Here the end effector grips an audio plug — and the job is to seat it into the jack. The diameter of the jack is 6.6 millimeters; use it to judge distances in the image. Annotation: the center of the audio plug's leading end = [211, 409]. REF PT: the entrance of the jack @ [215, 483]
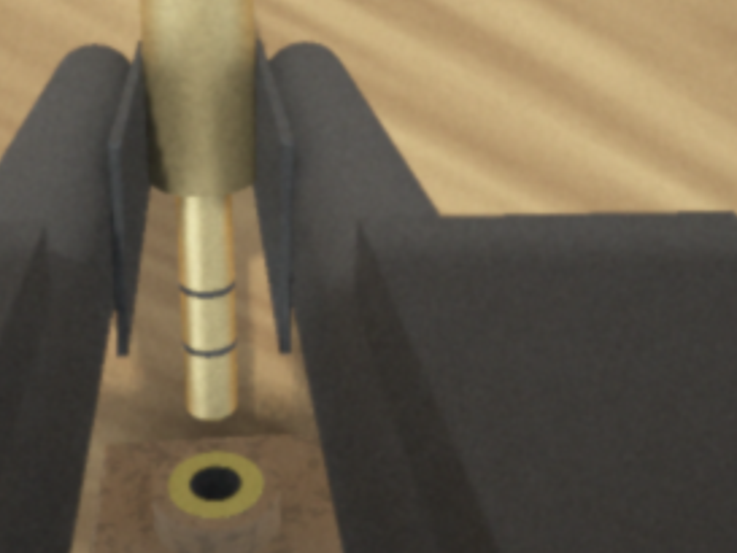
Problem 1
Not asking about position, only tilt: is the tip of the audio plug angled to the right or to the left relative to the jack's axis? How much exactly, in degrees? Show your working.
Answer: Tip at [211, 409]
30 mm back along its center line: [203, 176]
If it were straight, that would be at [200, 176]
The difference has a component of 3.0 px to the right
At about 8.93 px/mm, that's 3.0 / 8.93 = 0.3 mm
Its back end leans asin(0.3 / 30) = 1° that way, so its tip points to the left
Answer: left, 1°
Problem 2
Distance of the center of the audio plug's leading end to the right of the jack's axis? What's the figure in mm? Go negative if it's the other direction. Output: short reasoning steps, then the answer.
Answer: Tip at [211, 409], jack at [215, 483]
Gap along the axis ≈ 10.6 mm
Pushed straight in, it lands at [215, 483]
Its miss has a component of 0.1 px to the right
Scale that way ≈ 8.07 px/mm
Offset = 0.1 / 8.07 = 0.0 mm
Answer: 0.0
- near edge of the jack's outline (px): [216, 502]
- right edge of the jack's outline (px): [242, 481]
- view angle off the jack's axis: 51°
